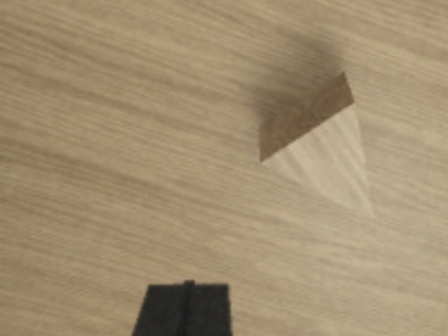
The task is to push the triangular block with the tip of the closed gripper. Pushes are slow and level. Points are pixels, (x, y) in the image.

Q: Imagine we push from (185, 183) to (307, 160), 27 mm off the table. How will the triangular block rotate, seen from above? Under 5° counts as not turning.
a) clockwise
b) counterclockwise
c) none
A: a
